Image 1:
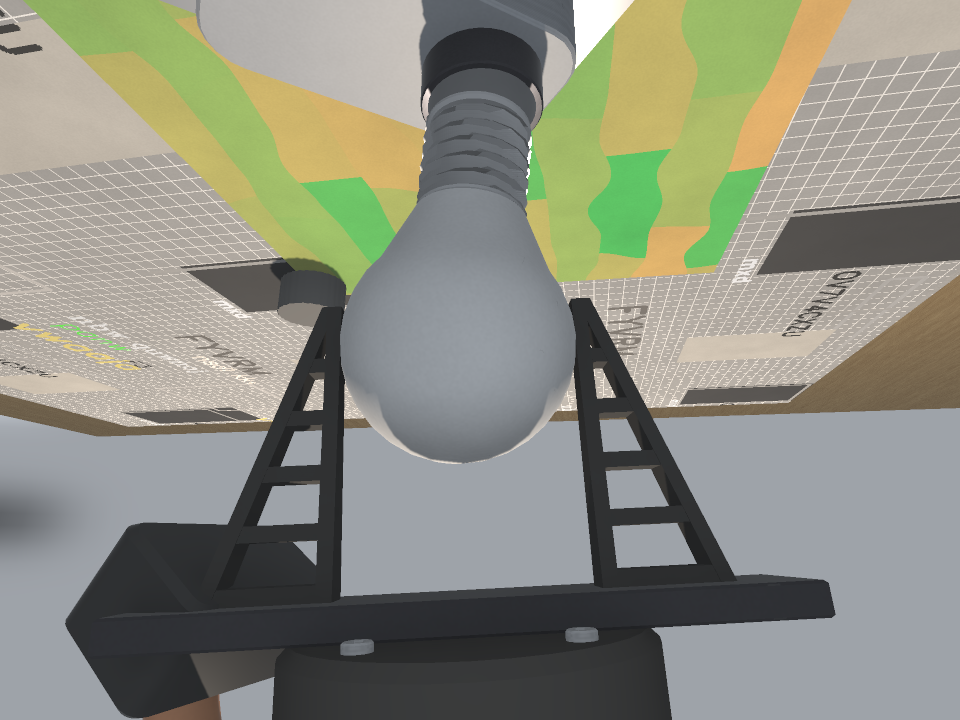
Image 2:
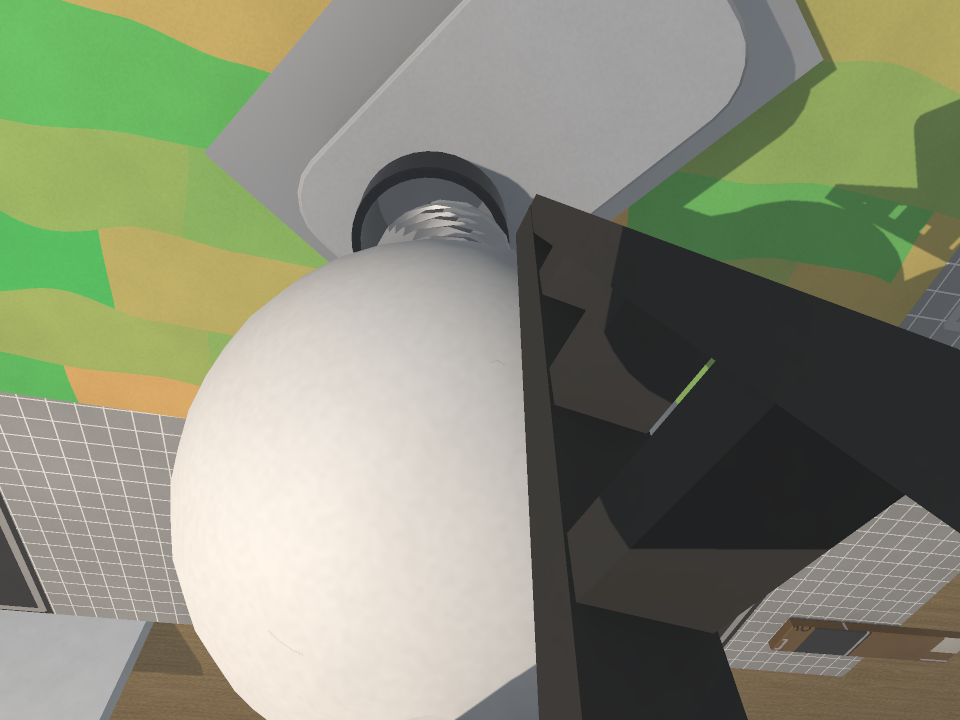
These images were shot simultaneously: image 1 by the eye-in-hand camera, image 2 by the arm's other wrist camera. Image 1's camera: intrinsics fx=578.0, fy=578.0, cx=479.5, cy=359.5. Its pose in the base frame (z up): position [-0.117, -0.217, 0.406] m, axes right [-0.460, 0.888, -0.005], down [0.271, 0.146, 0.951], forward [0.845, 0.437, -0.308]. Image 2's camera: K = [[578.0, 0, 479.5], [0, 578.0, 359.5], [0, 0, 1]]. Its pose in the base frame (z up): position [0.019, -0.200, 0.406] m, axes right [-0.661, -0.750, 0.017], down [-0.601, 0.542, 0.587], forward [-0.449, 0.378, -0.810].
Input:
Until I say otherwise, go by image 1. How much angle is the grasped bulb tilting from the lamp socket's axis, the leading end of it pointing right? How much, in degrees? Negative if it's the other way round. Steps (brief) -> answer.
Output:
Leading end at (479,127)
50 mm back along its center line: (461,319)
If it were straight, that would be at (477,320)
The difference has a component of 16.7 px left
At about 4.66 px/mm, that's 16.7 / 4.66 = 3.6 mm
Its tail end leans asin(3.6 / 50) = 4° that way, so its leading end points right
Final answer: 4
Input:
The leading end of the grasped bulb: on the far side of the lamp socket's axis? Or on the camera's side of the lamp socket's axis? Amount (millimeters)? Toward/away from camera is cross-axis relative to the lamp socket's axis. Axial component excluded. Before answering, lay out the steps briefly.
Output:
Image 1: leading end at (479,127), lamp socket at (481,110)
Image 2: leading end at (445,267), lamp socket at (430,246)
Let g be the gap along the axis, d the offset away from image 1's camera, and s the offset to the right in image 1
s ≈ -0.6 mm
In image 1 it looks 3.7 mm out along the axis: 0.75 g + 0.66 d = 3.7
In image 2 it looks 3.1 mm across the axis (right is positive): -0.98 d - 0.21 s = 3.1
Solving: g = 7.6 mm, d = -3.0 mm
Final answer: camera's side, 3.0 mm
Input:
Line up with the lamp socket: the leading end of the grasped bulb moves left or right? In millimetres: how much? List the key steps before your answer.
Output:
Leading end at (479,127), lamp socket at (481,110)
Gap along the axis ≈ 7.6 mm
Pushed straight in, it lands at (479,101)
Its miss has a component of 2.6 px left
Scale that way ≈ 4.04 px/mm
Offset = 2.6 / 4.04 = 0.6 mm
Final answer: right, 0.6 mm
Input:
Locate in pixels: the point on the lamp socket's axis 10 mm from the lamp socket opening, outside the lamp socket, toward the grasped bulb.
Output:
(481,144)
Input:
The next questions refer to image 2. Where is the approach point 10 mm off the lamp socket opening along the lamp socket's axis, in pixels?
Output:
(427,270)
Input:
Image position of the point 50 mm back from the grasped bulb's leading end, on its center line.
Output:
(441,444)
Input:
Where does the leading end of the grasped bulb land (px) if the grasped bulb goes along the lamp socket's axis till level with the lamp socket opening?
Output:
(446,249)
